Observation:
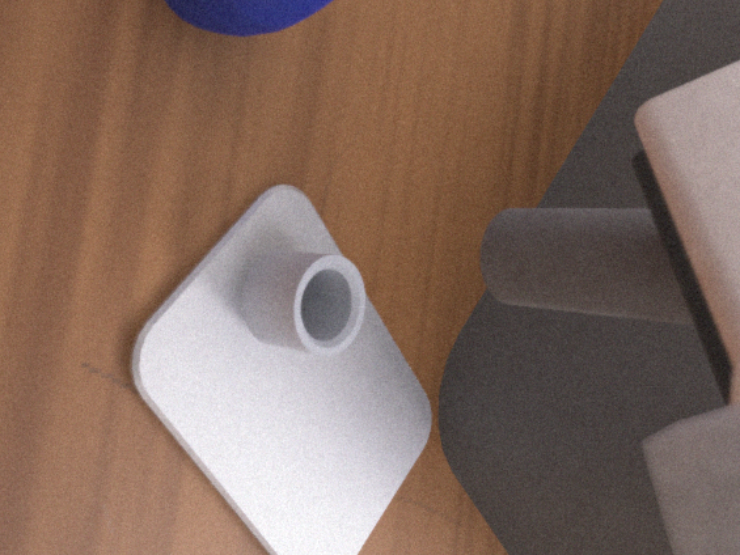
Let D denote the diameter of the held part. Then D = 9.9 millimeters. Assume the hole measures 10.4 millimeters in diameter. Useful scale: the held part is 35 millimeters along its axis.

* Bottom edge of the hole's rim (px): (326, 342)
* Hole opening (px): (331, 305)
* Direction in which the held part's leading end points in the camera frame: [-0.59, 0.00, 0.81]
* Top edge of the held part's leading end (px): (517, 208)
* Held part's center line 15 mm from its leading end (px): (641, 263)
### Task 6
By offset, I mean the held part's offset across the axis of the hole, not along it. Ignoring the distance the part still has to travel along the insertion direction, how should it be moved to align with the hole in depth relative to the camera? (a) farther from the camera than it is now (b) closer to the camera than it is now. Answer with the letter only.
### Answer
a
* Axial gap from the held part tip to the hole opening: 38.9 mm
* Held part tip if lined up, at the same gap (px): (576, 344)
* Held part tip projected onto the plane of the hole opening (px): (264, 234)
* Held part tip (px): (513, 256)
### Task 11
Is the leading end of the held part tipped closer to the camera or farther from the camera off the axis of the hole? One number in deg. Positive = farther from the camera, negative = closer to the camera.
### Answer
8
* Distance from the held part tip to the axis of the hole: 16.7 mm
